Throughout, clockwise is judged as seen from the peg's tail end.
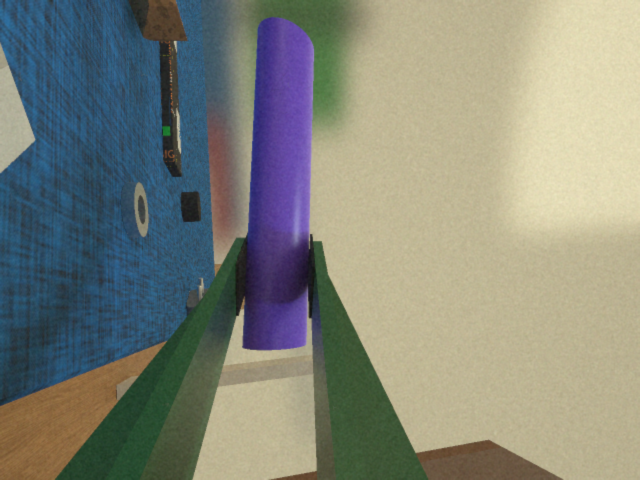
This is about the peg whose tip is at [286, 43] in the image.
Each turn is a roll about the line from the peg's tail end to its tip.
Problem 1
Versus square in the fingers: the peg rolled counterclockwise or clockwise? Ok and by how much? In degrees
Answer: counterclockwise, 26 deg
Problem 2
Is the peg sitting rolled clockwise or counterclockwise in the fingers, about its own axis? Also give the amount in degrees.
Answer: counterclockwise, 26 deg
